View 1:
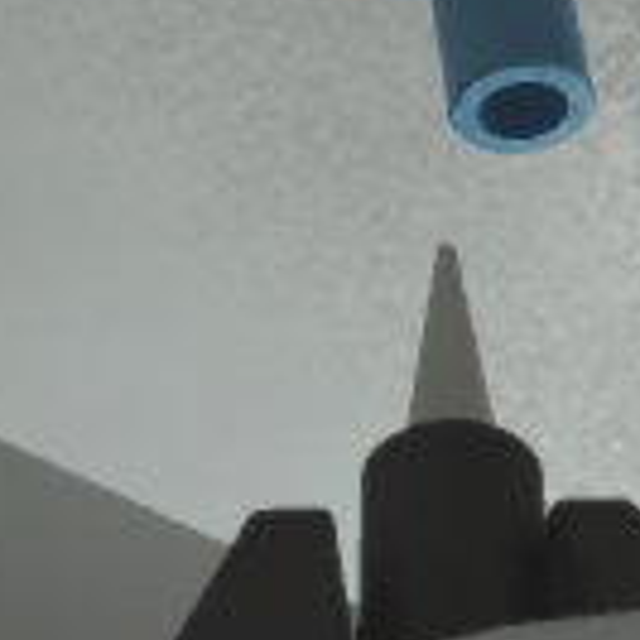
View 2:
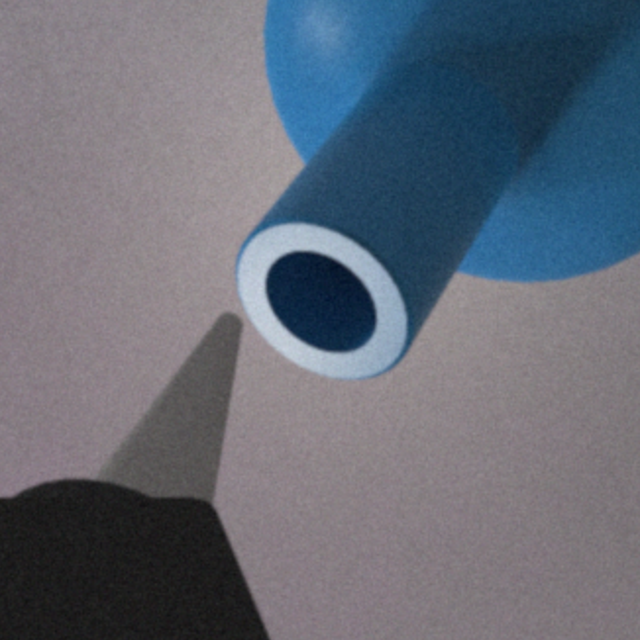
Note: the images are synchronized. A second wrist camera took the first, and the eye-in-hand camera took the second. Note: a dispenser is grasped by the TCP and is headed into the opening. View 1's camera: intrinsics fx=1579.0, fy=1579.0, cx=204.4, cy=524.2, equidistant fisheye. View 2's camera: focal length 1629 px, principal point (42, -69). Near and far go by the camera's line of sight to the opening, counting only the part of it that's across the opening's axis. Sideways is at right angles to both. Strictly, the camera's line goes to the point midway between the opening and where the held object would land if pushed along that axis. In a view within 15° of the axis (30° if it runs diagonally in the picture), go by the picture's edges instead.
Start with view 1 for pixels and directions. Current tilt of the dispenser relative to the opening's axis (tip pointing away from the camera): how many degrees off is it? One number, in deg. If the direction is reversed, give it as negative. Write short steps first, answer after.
If it were straight, the dispenser would be seen about 56° from end-on
It's seen about 44° from end-on
Its back end leans 56 - 44 = 12° toward the camera, so its tip points away from the camera
Answer: 12
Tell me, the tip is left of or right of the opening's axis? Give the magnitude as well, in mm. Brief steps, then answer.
Tip at (446, 250), opening at (522, 111)
Gap along the axis ≈ 15.4 mm
Pushed straight in, it lands at (428, 115)
Its miss has a component of 94.3 px left
Scale that way ≈ 10.63 px/mm
Offset = 94.3 / 10.63 = 8.9 mm
Answer: left, 8.9 mm
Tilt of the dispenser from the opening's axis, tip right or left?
right
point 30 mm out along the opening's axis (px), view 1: (569, 389)
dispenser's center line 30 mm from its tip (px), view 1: (453, 525)
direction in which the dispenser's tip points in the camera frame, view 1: [0.08, -0.81, 0.58]
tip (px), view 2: (230, 323)
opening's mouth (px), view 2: (320, 302)
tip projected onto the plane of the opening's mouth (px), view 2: (324, 200)
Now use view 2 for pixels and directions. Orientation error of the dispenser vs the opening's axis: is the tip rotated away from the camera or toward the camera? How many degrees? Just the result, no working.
away, 10°
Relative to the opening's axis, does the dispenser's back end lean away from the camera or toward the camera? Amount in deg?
toward, 10°
